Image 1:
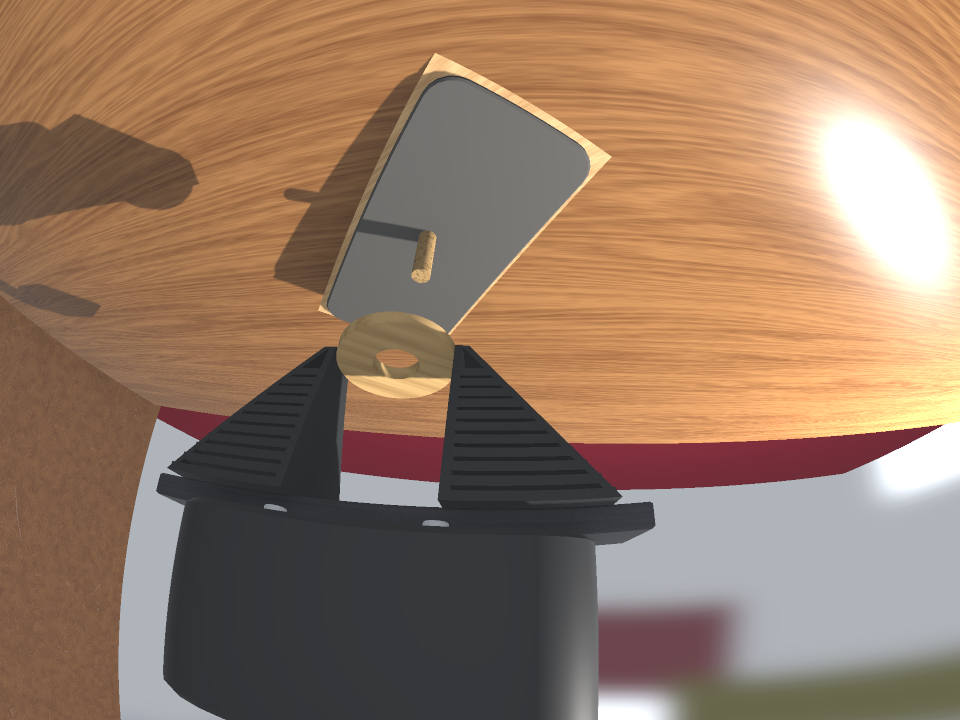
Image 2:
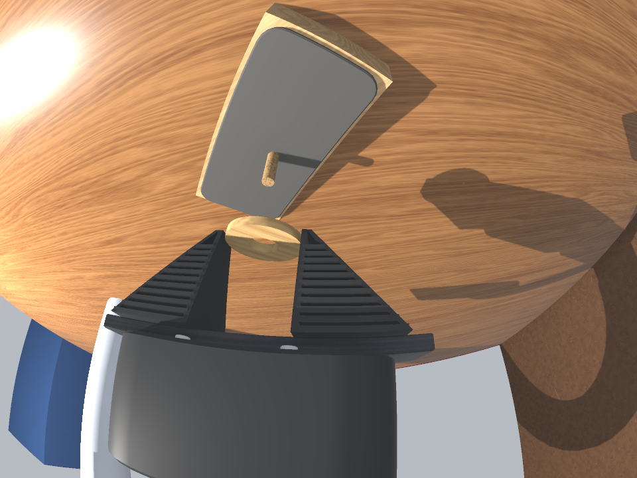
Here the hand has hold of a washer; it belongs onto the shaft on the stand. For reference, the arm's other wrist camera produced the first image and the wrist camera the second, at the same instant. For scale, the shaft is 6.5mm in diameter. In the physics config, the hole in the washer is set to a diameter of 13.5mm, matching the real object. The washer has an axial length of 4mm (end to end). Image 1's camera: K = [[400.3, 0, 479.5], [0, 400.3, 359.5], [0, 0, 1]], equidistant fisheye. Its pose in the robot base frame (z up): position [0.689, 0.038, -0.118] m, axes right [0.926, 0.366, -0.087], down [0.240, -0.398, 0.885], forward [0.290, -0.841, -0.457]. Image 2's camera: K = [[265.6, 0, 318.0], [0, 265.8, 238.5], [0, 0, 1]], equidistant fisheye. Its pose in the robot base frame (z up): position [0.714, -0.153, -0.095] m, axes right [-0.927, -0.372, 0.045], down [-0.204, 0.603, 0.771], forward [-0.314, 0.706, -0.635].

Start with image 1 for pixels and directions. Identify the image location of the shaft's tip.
[420, 276]
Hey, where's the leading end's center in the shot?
[397, 353]
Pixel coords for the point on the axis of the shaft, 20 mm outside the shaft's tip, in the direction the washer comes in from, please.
[413, 322]
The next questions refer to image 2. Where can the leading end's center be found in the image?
[265, 236]
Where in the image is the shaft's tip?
[267, 182]
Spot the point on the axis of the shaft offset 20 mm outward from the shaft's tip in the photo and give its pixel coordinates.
[261, 212]
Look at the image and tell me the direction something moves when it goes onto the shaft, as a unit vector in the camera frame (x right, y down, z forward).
[0.02, -0.84, 0.54]
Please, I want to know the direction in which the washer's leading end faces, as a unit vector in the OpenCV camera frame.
[0.08, -0.88, 0.47]
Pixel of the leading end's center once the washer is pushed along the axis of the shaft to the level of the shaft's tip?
[274, 183]
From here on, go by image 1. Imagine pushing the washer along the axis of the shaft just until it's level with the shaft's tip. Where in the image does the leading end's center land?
[411, 273]
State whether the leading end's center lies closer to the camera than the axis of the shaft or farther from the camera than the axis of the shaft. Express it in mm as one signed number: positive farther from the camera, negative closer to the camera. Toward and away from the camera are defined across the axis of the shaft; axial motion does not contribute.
-0.4
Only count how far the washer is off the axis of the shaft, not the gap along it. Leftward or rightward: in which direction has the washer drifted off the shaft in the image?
Leftward
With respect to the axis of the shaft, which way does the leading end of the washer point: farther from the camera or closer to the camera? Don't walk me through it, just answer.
farther
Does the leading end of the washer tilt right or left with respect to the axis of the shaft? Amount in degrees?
left, 2.0°
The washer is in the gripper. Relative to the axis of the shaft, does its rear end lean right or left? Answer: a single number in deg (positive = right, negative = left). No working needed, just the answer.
2.0
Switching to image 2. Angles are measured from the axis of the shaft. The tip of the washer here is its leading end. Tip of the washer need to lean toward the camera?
No
